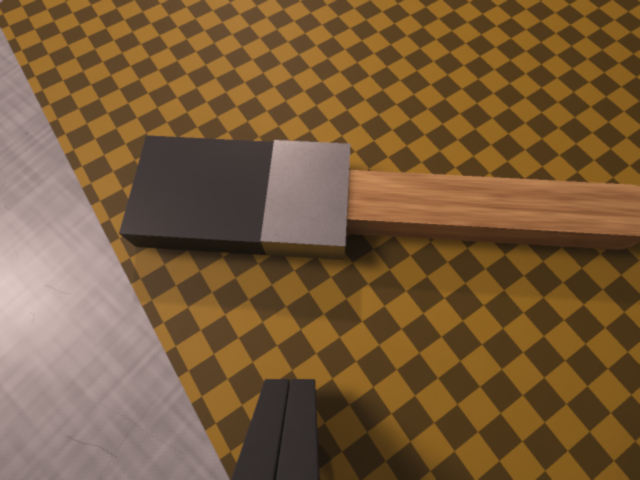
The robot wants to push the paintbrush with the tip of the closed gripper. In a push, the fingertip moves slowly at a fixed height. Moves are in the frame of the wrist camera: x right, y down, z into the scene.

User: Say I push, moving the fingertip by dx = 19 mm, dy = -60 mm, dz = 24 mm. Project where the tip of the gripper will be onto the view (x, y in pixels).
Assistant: (351, 194)

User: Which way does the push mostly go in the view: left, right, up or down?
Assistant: up

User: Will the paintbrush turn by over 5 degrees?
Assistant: No.

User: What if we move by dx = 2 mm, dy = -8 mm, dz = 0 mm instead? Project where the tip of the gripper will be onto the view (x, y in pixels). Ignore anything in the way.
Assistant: (298, 372)

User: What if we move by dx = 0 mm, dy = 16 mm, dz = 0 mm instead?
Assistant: (290, 459)

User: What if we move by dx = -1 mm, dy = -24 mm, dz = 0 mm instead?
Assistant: (287, 316)

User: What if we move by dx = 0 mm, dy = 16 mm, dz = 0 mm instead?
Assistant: (290, 461)

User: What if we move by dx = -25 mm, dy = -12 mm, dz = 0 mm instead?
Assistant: (199, 360)
